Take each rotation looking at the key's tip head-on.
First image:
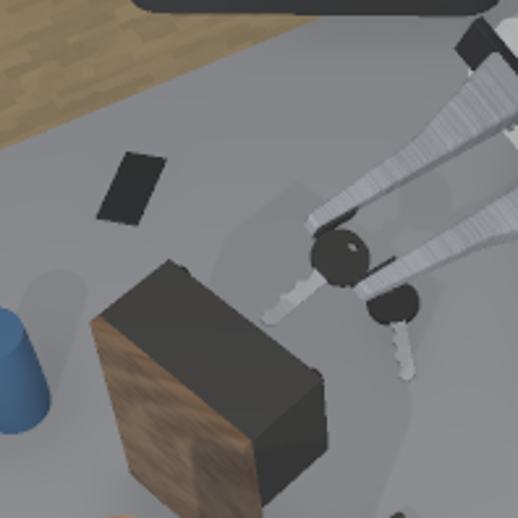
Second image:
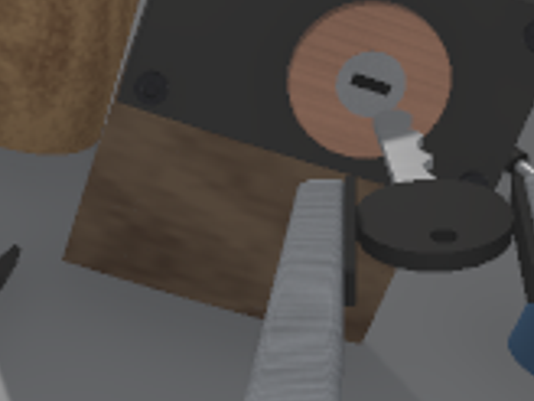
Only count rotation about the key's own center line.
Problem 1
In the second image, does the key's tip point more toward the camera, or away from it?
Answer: away
